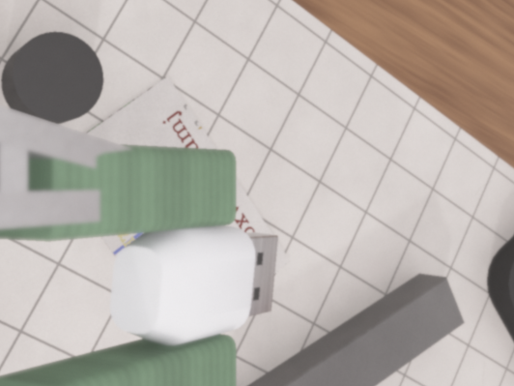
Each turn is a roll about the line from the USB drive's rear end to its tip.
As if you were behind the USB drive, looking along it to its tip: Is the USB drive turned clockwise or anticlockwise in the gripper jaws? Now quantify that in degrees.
5° clockwise
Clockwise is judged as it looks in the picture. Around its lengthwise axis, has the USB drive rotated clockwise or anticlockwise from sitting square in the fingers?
Clockwise
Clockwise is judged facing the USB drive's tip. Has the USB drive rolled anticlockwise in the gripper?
Yes
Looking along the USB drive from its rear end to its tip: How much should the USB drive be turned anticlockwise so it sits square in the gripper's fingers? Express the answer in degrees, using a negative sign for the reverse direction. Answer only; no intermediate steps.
5
